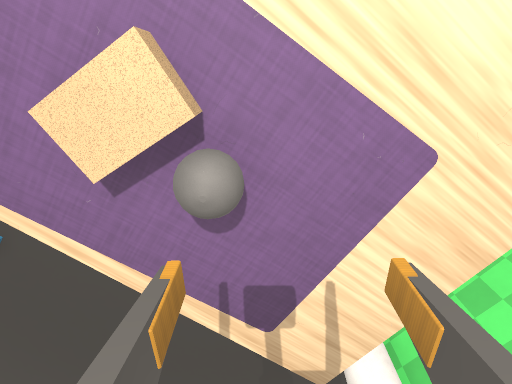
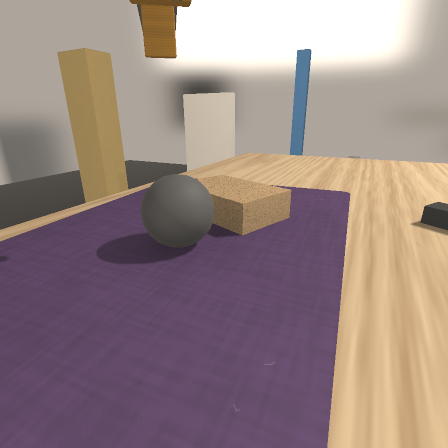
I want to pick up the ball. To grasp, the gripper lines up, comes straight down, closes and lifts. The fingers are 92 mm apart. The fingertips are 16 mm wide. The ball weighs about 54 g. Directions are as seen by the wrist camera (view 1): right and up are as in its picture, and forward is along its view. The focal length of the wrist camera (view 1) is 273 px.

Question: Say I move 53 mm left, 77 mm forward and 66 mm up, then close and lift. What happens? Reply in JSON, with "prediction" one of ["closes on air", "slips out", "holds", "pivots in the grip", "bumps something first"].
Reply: {"prediction": "slips out"}
